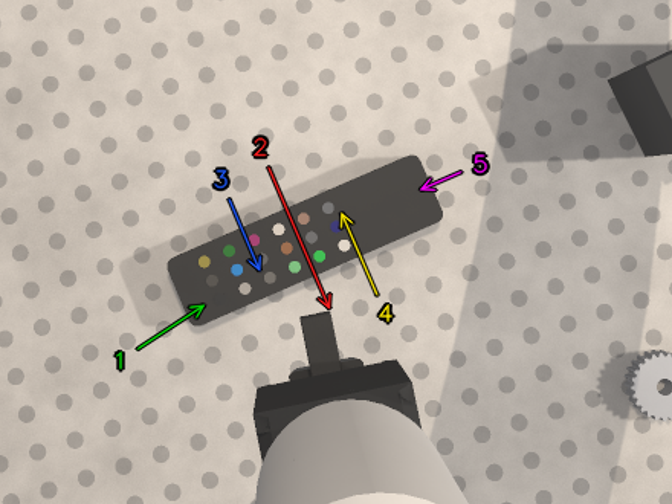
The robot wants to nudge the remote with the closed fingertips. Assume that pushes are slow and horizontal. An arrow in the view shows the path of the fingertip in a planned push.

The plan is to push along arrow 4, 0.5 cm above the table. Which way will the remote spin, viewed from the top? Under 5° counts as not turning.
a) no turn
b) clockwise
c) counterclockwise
c

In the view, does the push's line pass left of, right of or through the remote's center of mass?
Right of it

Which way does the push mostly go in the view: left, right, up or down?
up

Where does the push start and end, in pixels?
From (377, 294) to (341, 214)
